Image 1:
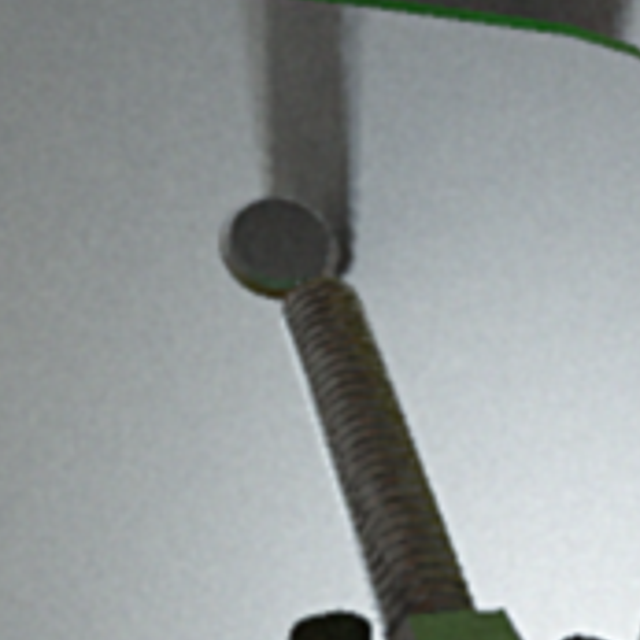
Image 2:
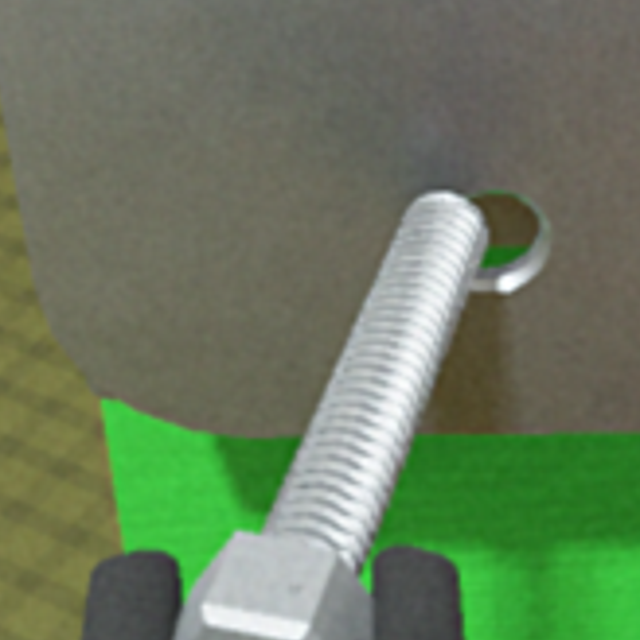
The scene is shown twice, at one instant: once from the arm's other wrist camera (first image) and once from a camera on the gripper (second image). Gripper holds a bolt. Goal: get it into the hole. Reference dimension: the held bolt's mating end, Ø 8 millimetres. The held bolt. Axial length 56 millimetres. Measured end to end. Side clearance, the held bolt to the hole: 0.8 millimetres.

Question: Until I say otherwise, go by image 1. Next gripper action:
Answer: Tilt the bolt's rear end 16° to the left, pivoting on its tip. Move the bolt 4.9 mm to the left and 3.3 mm toward the viewer. Then guide it straight in.
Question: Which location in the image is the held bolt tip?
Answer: (321, 309)
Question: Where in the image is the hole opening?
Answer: (278, 249)
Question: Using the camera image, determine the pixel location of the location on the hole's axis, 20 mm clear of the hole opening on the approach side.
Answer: (253, 370)
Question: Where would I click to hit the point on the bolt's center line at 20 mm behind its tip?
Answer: (366, 438)
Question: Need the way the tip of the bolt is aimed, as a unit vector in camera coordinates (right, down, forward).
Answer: [-0.28, -0.70, 0.65]
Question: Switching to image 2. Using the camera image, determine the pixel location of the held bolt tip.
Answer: (446, 229)
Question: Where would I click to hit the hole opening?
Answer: (491, 242)
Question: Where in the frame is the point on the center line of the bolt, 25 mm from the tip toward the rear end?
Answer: (375, 399)
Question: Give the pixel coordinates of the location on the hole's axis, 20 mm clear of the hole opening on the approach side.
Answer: (507, 377)
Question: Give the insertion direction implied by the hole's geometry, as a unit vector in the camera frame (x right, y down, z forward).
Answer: [-0.01, -0.72, 0.69]
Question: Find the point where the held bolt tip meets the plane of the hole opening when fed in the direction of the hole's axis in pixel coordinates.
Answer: (444, 208)
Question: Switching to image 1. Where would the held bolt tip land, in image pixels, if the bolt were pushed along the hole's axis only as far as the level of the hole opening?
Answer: (324, 290)
